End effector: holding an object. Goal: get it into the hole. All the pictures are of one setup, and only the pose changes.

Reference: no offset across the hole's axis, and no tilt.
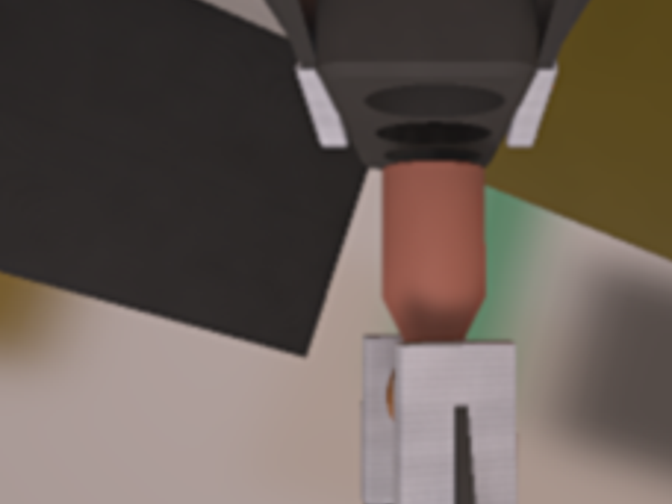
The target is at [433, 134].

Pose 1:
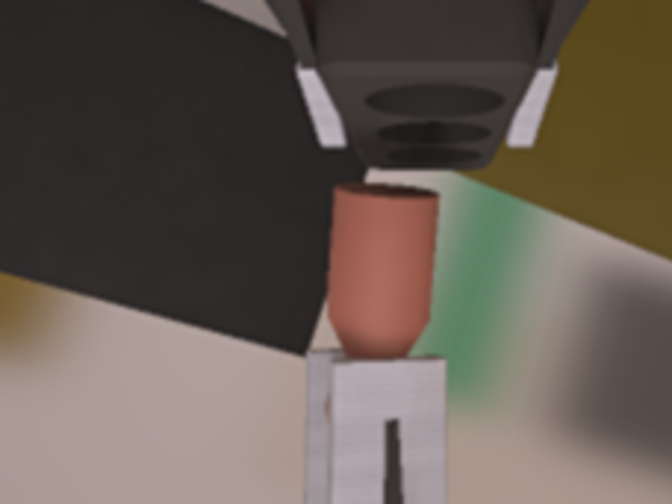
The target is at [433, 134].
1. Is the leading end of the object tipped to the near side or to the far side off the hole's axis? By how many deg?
near side, 14°
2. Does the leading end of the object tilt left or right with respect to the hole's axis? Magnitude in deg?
right, 4°
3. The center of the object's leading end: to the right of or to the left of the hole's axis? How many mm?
left, 10.9 mm
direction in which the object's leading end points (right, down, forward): [0.08, -0.99, -0.11]

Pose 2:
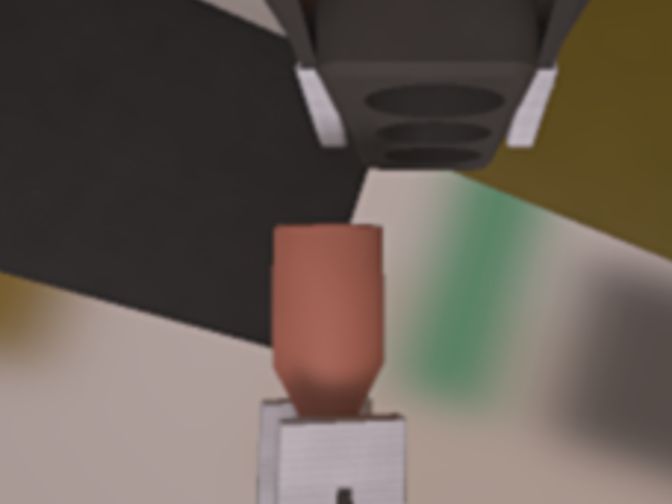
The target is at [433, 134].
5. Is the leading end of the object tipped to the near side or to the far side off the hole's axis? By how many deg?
near side, 2°
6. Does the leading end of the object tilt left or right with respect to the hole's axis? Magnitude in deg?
left, 1°
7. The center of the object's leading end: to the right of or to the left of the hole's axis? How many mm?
left, 24.5 mm
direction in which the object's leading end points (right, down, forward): [-0.01, -0.99, 0.10]

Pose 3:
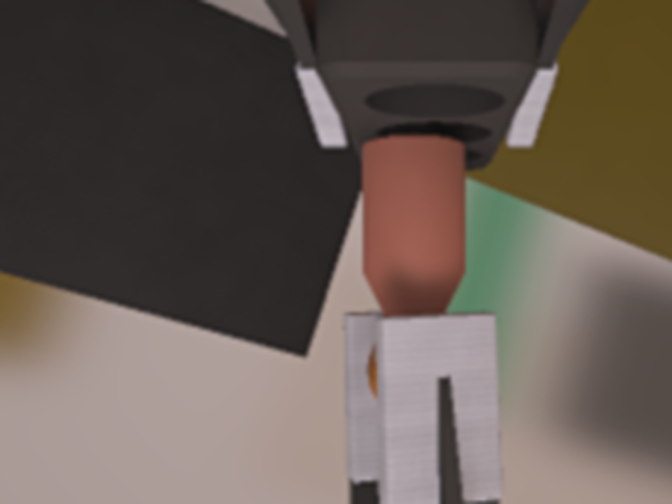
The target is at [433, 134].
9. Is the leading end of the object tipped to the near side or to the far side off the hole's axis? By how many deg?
far side, 1°
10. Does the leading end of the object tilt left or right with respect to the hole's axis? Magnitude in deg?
0°
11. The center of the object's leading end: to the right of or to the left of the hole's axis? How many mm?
left, 4.8 mm
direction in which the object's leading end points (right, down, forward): [-0.01, -0.99, 0.15]

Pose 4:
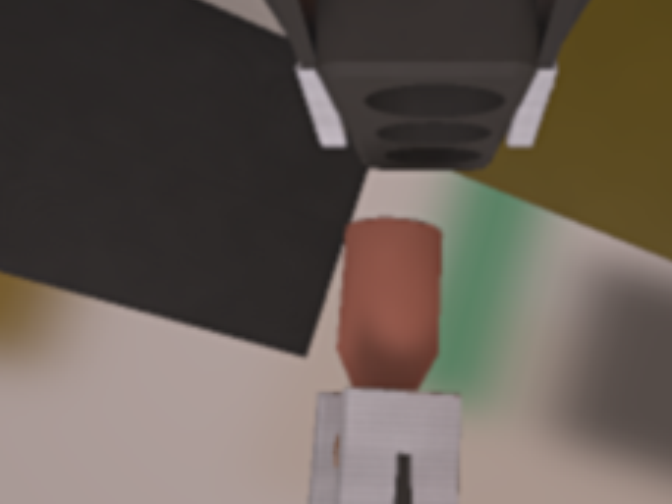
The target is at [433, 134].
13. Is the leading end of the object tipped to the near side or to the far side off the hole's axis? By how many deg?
far side, 11°
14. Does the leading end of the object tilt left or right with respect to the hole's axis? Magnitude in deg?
right, 3°
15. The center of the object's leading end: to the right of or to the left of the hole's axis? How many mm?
left, 9.7 mm
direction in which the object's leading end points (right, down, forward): [0.04, -0.95, 0.32]
